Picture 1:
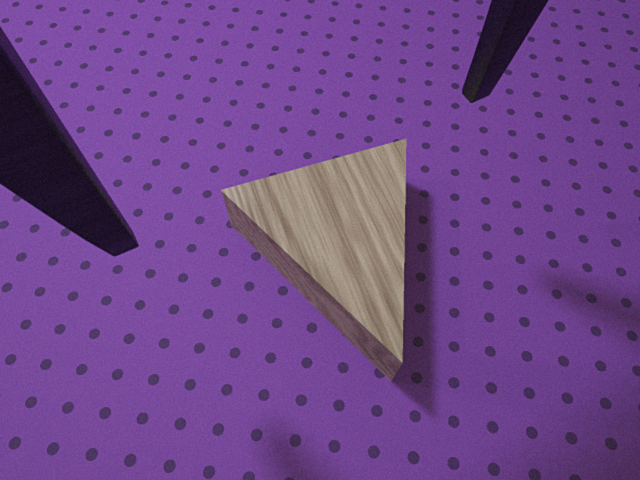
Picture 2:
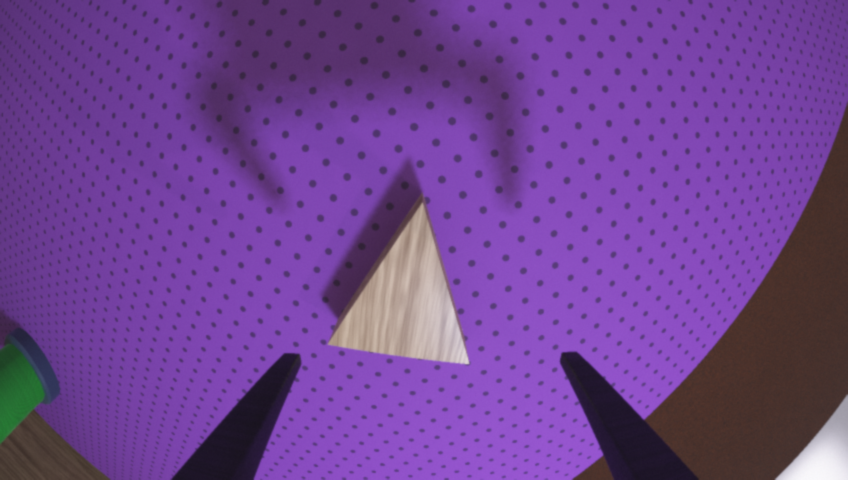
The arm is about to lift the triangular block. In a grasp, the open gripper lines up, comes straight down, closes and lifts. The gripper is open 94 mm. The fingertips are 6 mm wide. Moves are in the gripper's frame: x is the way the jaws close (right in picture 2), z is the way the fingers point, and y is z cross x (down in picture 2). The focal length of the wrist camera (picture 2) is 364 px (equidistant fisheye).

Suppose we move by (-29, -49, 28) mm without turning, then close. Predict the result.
The fingers miss it, and close on air.
